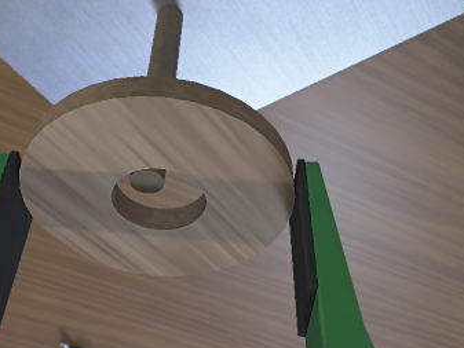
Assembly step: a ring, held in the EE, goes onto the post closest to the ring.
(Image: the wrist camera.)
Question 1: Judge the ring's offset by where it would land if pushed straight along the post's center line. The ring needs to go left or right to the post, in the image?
Left
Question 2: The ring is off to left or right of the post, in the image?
Right
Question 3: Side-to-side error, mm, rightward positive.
2.7 mm
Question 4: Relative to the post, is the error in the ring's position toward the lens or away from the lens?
Toward the lens
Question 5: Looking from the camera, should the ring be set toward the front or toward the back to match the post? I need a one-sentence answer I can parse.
It should be set toward the back.
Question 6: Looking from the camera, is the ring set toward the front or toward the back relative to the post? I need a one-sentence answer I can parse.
It is set toward the front.
